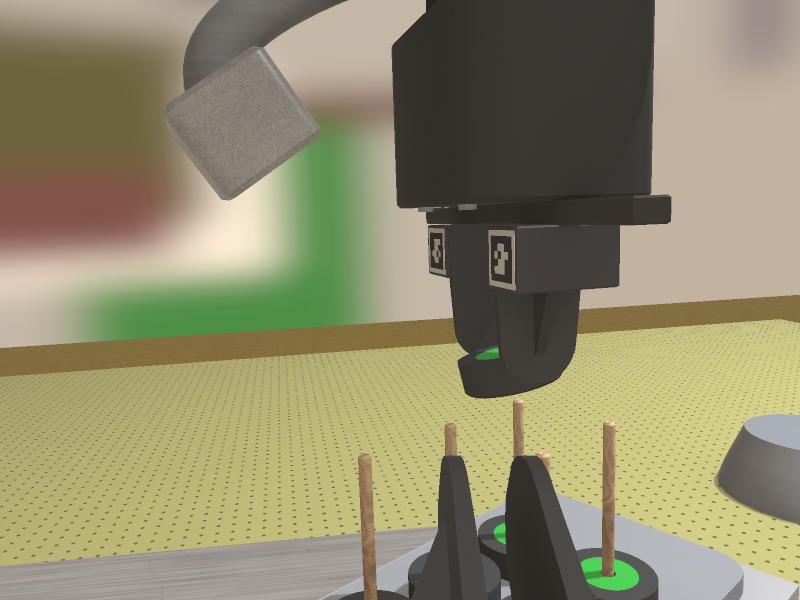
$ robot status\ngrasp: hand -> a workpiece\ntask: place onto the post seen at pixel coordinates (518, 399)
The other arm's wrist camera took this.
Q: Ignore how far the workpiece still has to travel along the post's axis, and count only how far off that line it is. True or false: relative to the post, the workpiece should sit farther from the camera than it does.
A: True
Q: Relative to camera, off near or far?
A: Near
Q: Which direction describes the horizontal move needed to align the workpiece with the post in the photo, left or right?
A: Right
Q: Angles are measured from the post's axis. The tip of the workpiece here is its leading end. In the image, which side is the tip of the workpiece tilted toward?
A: Right
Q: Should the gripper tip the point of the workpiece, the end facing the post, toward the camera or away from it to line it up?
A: Away from it
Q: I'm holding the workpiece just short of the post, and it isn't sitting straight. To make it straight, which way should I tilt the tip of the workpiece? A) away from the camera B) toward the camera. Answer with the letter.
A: A
